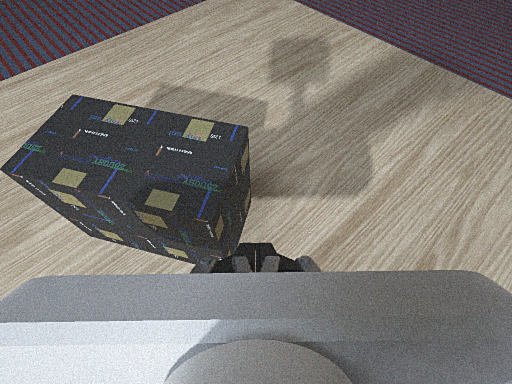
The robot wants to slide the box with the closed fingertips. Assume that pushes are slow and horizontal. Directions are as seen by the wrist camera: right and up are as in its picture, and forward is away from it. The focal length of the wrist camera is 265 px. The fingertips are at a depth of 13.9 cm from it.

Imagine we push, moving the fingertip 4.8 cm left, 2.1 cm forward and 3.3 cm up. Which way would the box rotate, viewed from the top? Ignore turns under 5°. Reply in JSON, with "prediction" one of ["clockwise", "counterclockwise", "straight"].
{"prediction": "straight"}

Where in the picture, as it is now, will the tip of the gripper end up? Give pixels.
[175, 188]

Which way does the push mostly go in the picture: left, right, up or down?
left

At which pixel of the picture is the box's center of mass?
[156, 190]

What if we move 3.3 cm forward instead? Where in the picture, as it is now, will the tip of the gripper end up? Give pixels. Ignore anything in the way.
[255, 239]

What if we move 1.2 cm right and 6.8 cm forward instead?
[271, 231]

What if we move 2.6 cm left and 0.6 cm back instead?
[203, 253]

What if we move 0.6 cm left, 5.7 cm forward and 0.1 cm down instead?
[247, 234]
